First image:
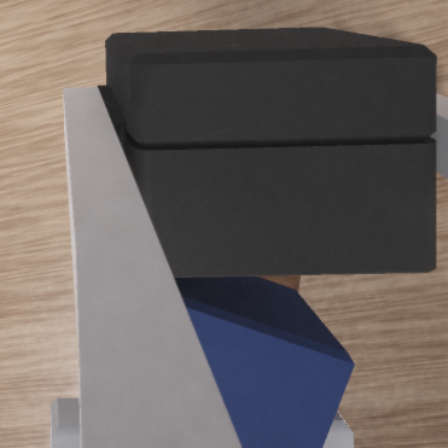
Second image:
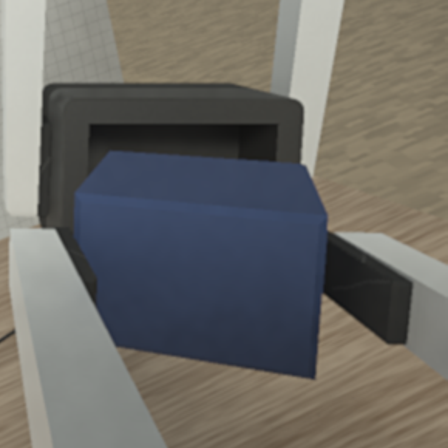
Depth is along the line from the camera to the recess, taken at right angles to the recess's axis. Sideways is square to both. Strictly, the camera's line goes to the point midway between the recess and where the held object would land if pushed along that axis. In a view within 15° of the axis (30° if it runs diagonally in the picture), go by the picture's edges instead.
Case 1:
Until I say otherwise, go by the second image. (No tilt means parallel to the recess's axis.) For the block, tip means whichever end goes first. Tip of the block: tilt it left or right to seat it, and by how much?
Left by 20°
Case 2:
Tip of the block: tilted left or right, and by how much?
Right by 20°
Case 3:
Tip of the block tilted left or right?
Right
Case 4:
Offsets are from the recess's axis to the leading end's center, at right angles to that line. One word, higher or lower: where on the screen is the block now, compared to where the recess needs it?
lower
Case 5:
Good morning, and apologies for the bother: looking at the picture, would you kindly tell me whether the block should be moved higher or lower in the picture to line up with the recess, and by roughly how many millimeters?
Higher, by 1.7 mm
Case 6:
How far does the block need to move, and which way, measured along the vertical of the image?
1.7 mm toward the top
